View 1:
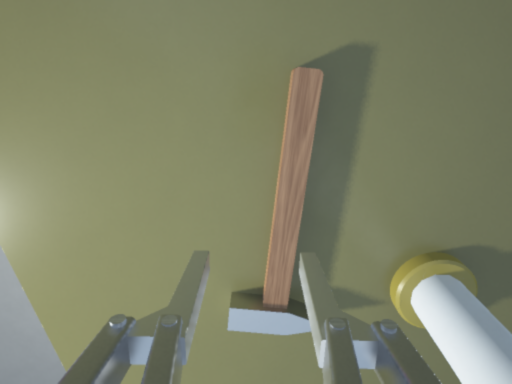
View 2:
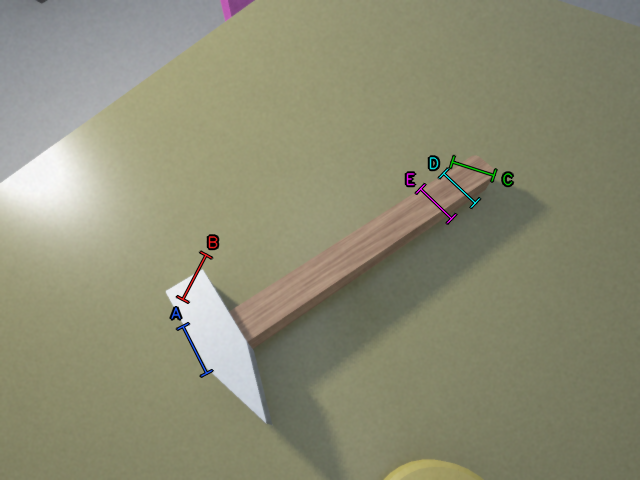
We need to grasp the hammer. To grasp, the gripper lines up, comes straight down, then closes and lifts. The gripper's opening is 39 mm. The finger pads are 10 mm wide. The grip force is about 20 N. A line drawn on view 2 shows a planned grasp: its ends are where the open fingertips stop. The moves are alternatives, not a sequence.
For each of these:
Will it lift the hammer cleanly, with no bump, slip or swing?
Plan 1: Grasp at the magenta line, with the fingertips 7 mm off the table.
No.
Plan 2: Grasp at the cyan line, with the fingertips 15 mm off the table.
No.
